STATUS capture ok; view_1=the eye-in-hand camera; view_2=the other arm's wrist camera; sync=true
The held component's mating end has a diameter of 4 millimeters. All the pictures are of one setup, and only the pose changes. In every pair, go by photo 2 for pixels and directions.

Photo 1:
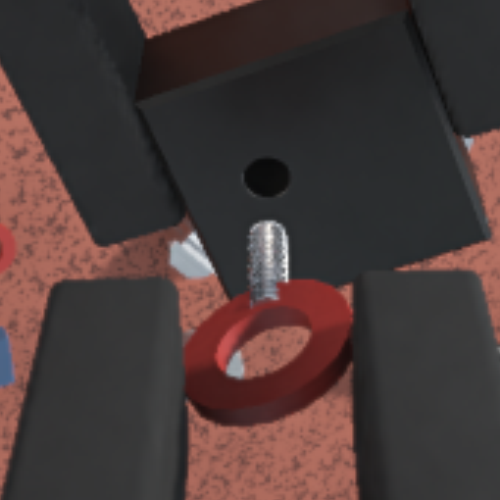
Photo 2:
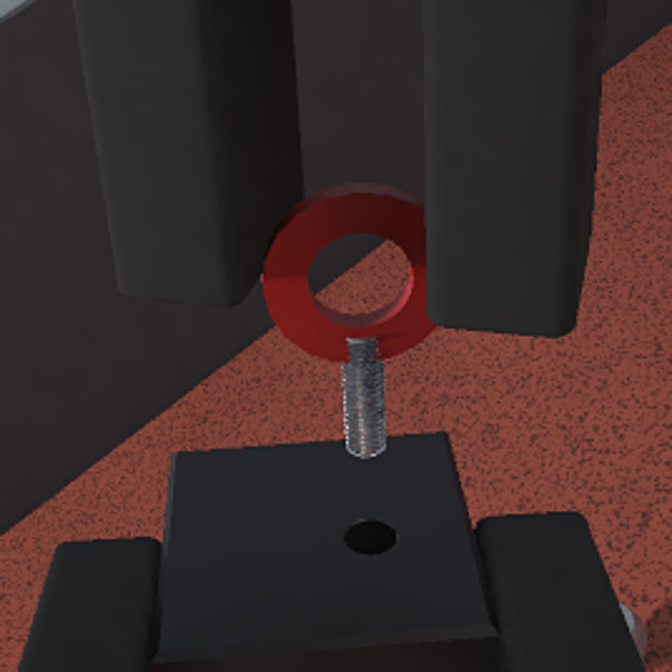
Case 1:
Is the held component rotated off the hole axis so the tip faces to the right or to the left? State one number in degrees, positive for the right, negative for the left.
0
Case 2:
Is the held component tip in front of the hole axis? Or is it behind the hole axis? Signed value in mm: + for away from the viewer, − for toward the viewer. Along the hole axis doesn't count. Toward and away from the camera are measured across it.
0
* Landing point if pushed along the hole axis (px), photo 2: [370, 536]

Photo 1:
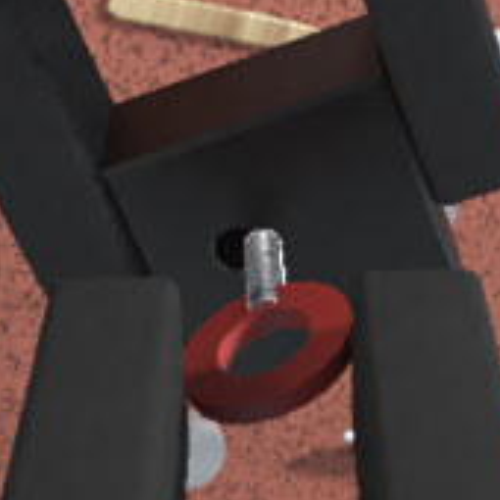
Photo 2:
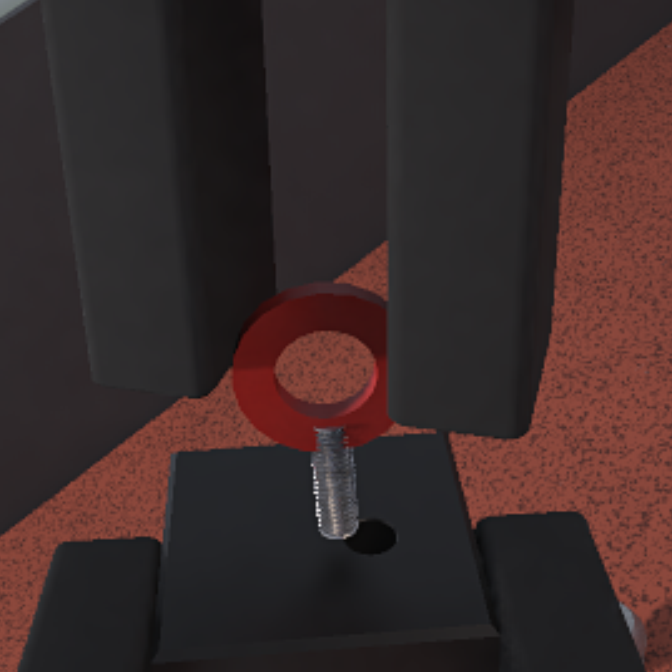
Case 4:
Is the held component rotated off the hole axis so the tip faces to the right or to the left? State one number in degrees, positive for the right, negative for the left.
1
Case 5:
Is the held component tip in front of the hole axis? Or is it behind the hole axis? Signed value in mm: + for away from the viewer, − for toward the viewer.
-1
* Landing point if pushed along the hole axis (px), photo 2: [339, 546]

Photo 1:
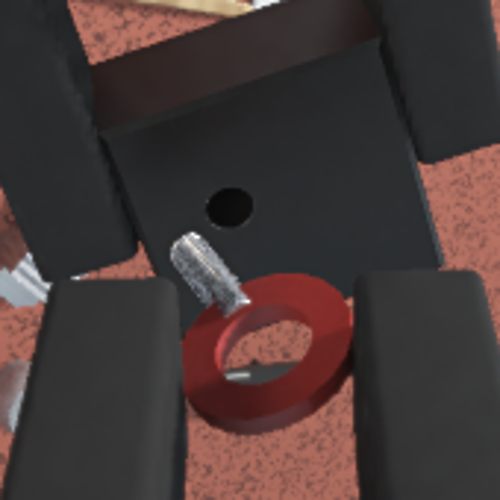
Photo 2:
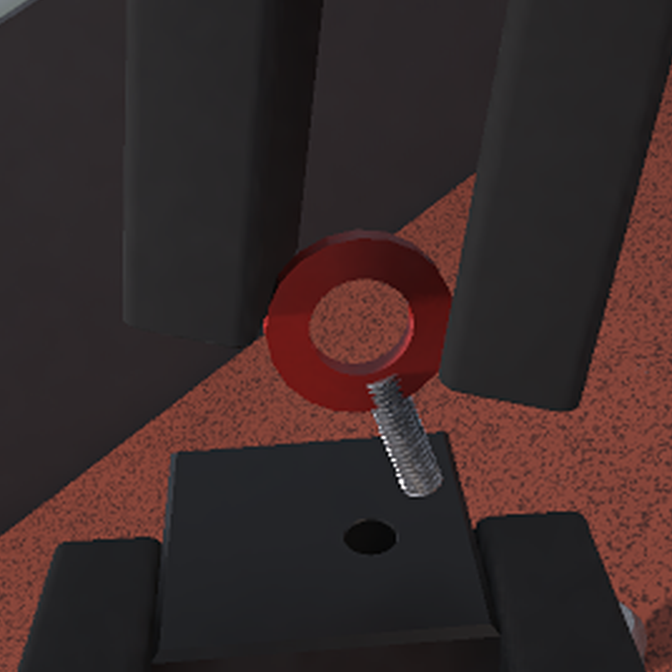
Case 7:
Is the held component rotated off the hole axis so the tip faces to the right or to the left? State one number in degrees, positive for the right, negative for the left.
17
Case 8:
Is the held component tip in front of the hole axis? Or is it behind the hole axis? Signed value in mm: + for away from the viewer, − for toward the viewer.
-1
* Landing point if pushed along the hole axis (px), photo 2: [424, 545]
